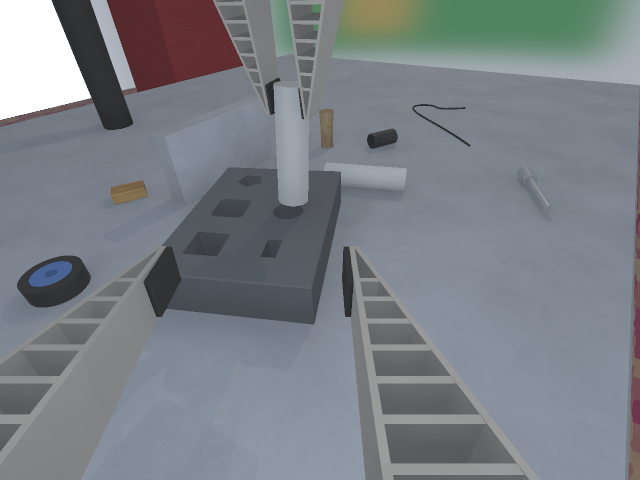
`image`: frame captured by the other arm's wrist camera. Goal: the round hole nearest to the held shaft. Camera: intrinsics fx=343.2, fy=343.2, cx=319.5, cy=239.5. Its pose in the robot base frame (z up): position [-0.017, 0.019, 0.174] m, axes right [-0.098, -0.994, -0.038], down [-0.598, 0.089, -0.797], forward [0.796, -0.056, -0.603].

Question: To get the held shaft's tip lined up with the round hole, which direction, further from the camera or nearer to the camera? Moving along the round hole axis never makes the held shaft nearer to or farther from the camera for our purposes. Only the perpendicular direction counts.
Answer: Nearer
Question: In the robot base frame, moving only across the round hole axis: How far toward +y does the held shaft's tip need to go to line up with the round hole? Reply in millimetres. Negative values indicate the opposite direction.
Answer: +5.0
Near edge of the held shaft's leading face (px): (294,206)
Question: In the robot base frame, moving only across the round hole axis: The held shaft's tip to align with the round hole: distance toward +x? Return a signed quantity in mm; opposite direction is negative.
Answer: -3.8
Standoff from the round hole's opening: 7.8 mm
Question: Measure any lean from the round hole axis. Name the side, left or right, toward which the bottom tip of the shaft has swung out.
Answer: left
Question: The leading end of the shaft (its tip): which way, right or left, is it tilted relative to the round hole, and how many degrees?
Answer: Left, 4°
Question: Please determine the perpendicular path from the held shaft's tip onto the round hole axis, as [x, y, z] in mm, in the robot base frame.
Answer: [-3.8, 5.0, 0.0]
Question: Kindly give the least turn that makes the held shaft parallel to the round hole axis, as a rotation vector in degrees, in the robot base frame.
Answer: [-4, -3, 0]
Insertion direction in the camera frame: [0.04, 0.80, 0.60]
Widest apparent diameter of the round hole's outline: 30 px
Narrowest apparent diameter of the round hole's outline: 16 px
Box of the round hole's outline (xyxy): [273, 203, 302, 219]
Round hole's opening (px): (288,211)
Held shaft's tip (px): (293,199)
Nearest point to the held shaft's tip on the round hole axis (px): (287,202)
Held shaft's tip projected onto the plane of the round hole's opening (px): (294,207)
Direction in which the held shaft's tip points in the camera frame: [-0.03, 0.83, 0.56]
